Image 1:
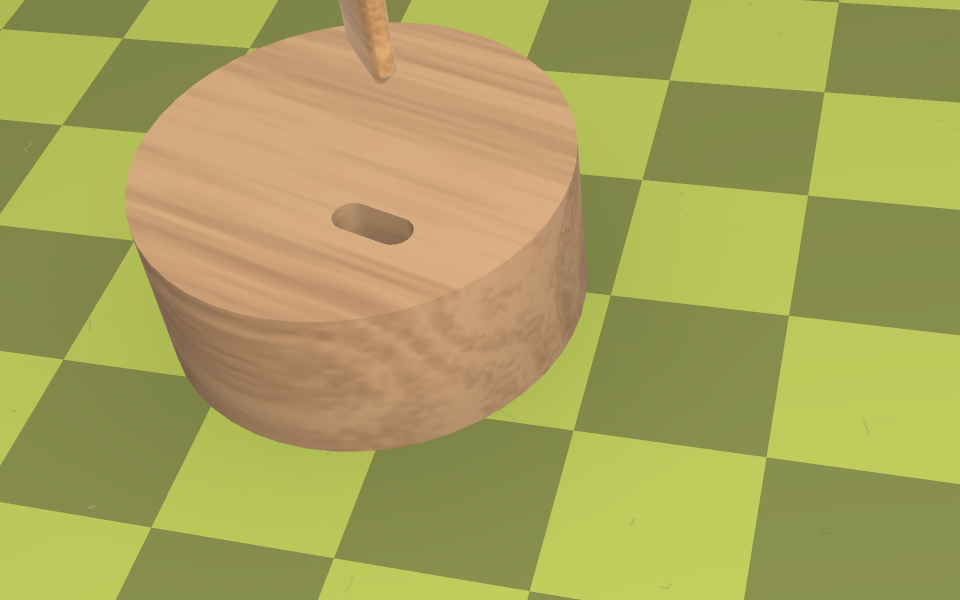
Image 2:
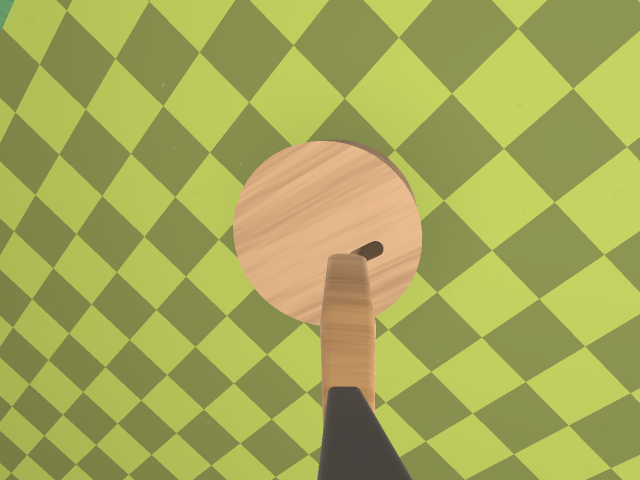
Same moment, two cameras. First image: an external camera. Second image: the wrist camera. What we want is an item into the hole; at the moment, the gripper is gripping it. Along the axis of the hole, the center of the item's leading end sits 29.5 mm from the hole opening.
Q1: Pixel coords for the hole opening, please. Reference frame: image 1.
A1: (372, 223)
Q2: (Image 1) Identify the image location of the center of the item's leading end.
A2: (374, 67)
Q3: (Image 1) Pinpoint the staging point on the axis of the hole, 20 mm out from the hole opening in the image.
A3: (354, 140)
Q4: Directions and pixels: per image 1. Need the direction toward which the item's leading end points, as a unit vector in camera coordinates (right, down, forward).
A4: [0.07, 0.59, 0.81]
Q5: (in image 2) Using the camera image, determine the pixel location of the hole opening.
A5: (365, 253)
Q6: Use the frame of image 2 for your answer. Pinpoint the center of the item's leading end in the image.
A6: (347, 257)
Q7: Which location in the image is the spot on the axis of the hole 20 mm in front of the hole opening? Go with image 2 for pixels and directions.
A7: (361, 268)
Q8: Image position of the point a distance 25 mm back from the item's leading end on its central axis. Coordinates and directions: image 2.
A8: (347, 286)
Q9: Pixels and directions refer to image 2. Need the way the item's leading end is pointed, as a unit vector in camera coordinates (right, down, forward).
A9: [0.07, -0.32, 0.94]
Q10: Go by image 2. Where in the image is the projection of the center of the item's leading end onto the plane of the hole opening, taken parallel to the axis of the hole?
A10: (355, 236)
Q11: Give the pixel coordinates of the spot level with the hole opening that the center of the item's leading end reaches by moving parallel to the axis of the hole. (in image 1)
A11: (397, 193)
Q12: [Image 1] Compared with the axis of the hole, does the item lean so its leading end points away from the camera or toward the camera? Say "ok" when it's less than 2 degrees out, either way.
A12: Away
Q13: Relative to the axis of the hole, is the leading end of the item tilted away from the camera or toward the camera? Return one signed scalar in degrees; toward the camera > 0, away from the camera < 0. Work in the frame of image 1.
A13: -8
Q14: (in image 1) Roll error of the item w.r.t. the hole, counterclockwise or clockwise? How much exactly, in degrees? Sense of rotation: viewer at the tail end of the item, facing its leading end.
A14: Clockwise, 32 degrees
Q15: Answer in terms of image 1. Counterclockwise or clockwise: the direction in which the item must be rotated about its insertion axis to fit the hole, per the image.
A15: counterclockwise
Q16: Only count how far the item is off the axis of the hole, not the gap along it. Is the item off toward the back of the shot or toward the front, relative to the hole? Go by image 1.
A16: Toward the back
